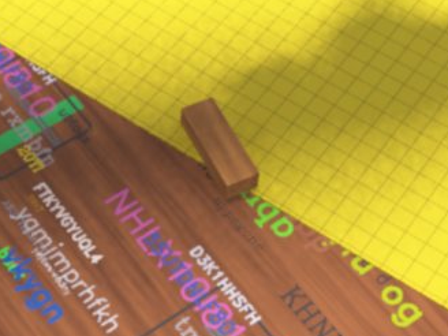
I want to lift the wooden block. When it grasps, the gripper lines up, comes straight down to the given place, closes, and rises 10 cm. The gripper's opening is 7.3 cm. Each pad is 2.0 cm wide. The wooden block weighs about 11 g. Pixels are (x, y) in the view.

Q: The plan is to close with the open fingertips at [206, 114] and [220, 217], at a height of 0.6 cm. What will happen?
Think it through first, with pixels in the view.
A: Way in: a finger hits the wooden block at [190, 106].
Answer: A finger hits the wooden block on the way in.
